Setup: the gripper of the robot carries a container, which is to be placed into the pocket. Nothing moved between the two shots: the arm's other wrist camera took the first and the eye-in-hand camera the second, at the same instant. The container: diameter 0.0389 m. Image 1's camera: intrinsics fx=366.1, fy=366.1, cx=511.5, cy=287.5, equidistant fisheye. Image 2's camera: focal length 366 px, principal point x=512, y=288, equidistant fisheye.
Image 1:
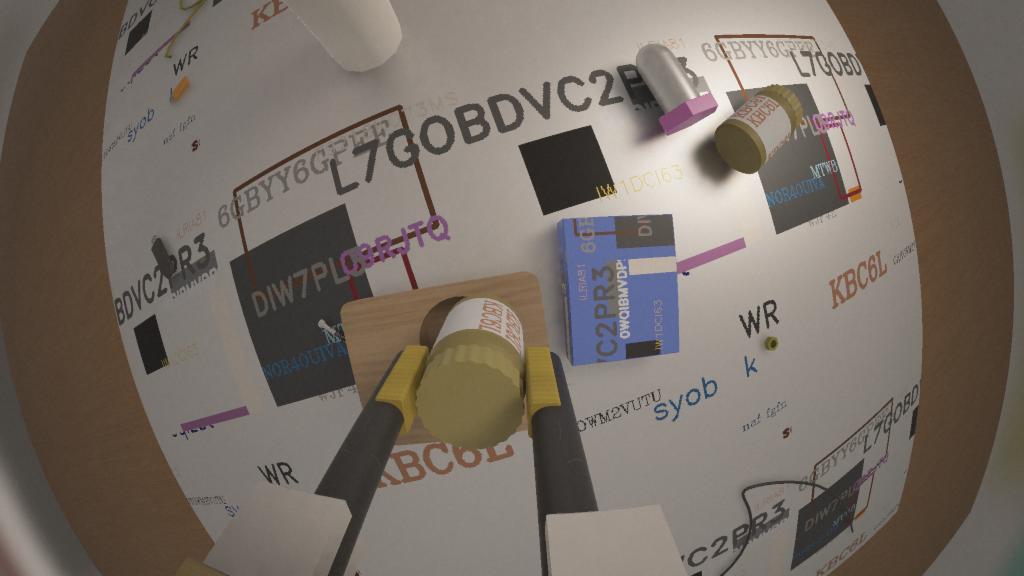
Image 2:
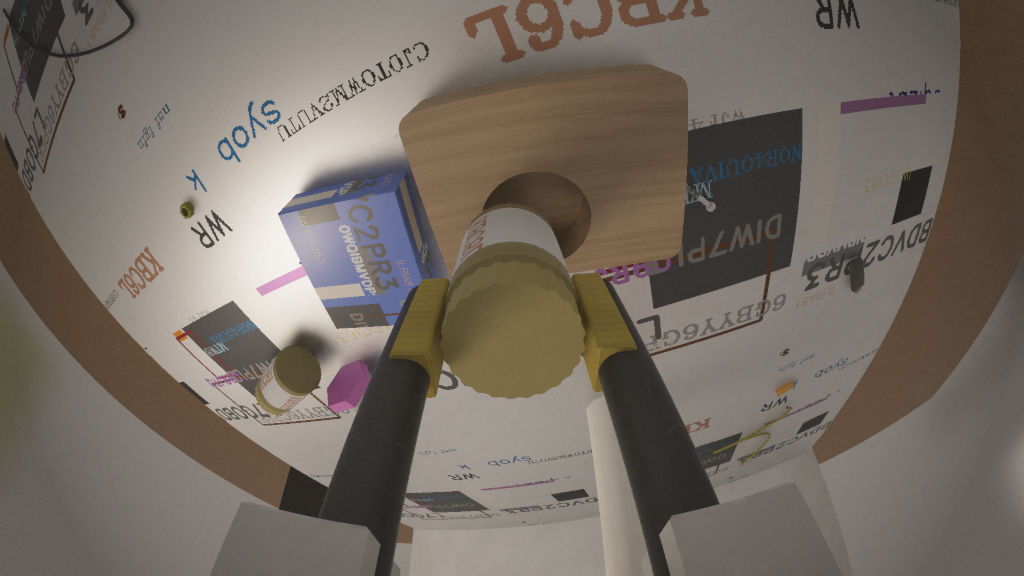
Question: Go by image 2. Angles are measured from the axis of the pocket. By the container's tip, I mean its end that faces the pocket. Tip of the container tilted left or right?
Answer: Left

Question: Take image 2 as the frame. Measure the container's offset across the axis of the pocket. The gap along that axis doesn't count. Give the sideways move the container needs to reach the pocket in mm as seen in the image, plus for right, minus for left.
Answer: +12.0 mm

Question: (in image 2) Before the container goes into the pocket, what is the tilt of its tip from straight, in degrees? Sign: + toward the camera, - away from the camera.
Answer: -12.9°

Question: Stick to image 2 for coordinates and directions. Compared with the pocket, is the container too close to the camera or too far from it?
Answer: Too far

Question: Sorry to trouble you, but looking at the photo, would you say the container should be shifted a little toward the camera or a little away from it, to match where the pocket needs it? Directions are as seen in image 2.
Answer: toward
